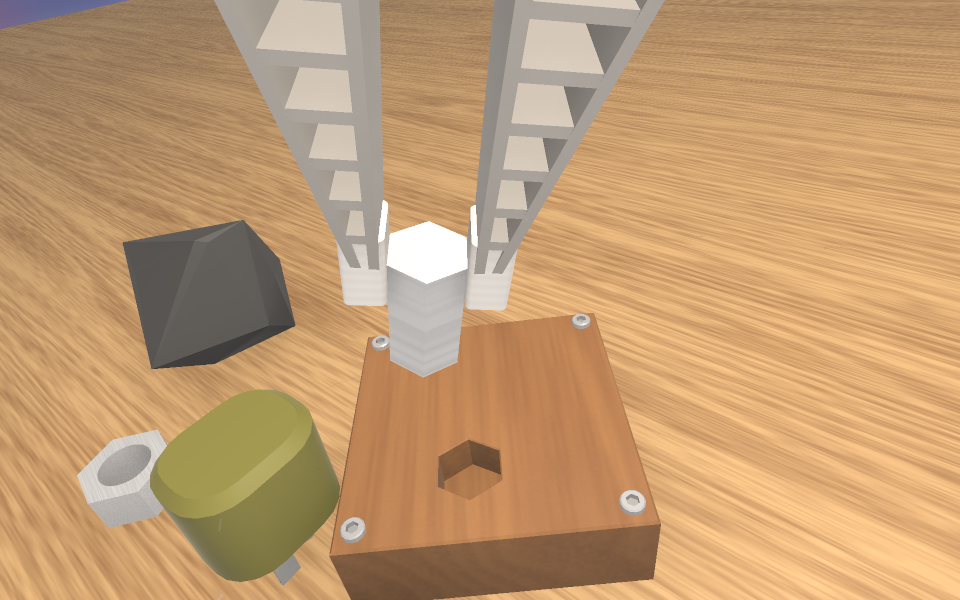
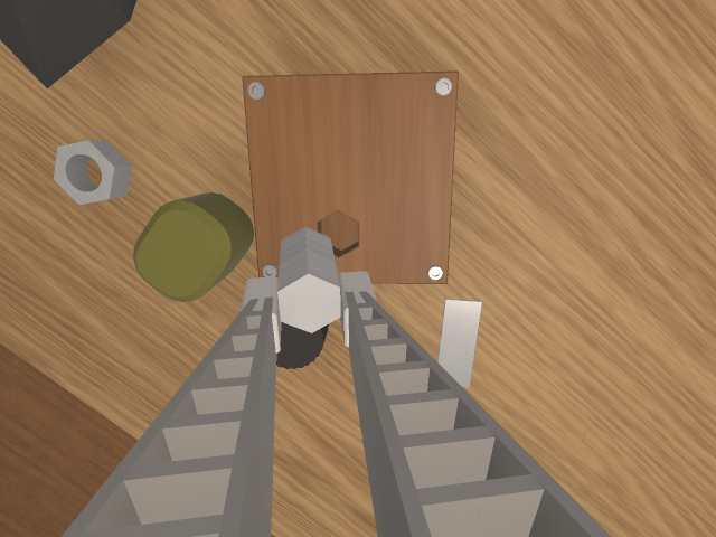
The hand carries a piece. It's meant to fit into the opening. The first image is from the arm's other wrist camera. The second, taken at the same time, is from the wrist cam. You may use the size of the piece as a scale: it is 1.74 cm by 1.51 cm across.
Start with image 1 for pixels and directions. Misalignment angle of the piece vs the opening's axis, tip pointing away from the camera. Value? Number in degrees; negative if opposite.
+13.3
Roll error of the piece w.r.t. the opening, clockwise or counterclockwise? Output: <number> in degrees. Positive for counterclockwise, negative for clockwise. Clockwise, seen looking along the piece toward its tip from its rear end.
-0.3
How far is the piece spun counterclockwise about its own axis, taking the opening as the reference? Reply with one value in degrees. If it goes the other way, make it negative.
-0.3
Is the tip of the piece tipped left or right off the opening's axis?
left
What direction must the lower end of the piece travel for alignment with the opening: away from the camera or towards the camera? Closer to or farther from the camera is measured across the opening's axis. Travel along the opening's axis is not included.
towards
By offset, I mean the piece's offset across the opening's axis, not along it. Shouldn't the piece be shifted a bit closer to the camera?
Yes
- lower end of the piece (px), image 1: (424, 346)
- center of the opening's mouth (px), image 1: (468, 467)
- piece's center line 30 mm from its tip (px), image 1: (427, 251)
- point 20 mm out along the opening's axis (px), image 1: (459, 417)
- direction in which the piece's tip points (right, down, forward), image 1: [-0.09, 0.67, 0.74]
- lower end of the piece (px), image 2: (306, 252)
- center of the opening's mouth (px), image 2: (338, 234)
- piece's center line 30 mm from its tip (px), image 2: (310, 304)
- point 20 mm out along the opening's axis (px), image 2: (332, 245)
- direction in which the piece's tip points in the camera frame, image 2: [-0.14, -0.46, 0.88]
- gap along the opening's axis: 41.9 mm
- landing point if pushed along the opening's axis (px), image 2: (325, 227)
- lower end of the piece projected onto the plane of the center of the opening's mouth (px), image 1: (449, 460)
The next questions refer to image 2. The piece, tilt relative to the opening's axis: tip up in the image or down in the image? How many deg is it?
up, 11.4°
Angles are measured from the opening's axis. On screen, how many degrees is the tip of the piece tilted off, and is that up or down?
11.4°, up
